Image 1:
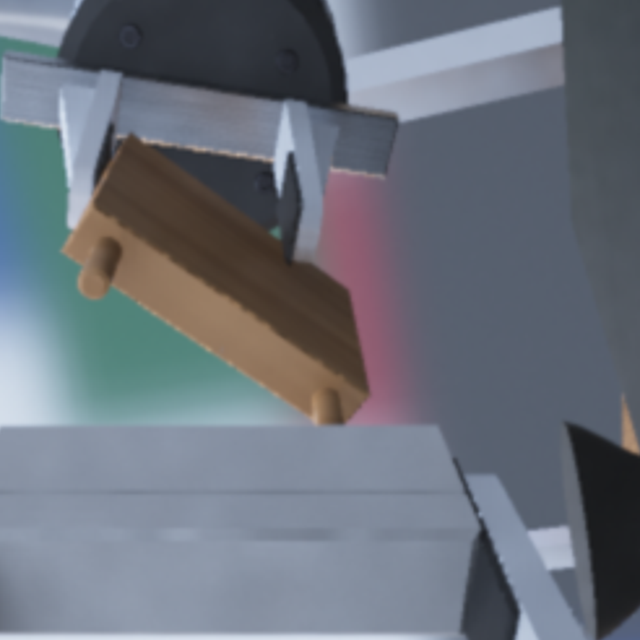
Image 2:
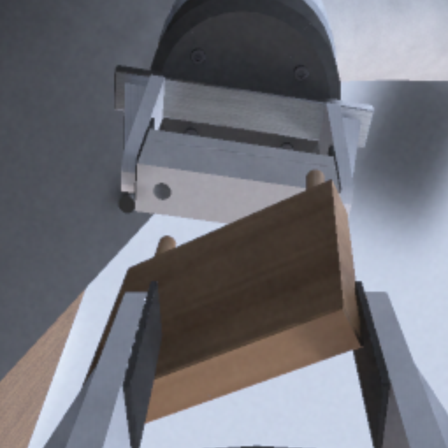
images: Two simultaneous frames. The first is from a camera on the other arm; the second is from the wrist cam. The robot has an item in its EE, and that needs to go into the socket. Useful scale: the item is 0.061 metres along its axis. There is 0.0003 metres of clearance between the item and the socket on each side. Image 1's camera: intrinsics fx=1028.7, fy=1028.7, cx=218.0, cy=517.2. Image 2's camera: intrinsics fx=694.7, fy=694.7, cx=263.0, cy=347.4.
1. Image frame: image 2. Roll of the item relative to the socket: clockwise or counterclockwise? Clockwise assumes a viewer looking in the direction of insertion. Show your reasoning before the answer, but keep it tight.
Across its leading end, its midline runs from x=160, y=245 to x=323, y=173
Matched to the socket, that would run from x=147, y=196 to x=328, y=225
So it's rolled about 35° counterclockwise
=> Counterclockwise
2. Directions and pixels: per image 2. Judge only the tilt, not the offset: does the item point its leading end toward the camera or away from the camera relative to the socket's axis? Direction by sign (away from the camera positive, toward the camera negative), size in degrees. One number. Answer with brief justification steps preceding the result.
If it were straight, the item would be seen about 27° from end-on
It's seen about 26° from end-on
Its tail end leans 27 - 26 = 1° toward the camera, so its leading end points away from the camera
=> +1
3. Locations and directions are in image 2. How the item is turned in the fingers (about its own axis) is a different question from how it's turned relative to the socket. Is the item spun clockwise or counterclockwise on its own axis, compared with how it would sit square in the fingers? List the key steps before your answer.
Across its leading end, its midline runs from x=160, y=245 to x=323, y=173
Square in the fingers, that would run from x=147, y=208 to x=330, y=212
So it's rolled about 27° counterclockwise
=> Counterclockwise
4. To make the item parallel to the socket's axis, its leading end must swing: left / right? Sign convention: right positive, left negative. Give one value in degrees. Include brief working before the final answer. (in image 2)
Leading end at x=238, y=210
50 mm back along its center line: x=218, y=337
If it were straight, that would be at x=229, y=343
The difference has a component of 11.0 px left
At about 5.78 px/mm, that's 11.0 / 5.78 = 1.9 mm
Its tail end leans asin(1.9 / 50) = 2° that way, so its leading end points right
=> -2
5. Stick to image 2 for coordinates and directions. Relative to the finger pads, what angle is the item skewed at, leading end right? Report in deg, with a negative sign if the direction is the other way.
+3
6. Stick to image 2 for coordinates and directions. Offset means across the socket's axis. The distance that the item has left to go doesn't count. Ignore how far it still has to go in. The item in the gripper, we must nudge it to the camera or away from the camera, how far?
Away from the camera, 6.5 mm.
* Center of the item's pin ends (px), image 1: x=216, y=367
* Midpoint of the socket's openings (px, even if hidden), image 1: x=218, y=474
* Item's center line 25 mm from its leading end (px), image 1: x=223, y=301
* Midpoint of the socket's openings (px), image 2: x=236, y=202
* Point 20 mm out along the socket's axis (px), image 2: x=233, y=241
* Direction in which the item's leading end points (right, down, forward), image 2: [0.04, -0.60, 0.80]
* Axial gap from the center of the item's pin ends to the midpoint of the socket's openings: 17.4 mm
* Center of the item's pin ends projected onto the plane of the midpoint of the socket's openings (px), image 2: x=241, y=178
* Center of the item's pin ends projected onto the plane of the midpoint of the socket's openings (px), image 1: x=216, y=425
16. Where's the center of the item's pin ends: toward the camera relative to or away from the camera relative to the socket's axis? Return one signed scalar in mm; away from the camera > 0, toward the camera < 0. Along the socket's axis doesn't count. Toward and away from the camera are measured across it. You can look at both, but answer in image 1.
-6.6
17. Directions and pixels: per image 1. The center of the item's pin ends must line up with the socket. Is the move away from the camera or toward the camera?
Away
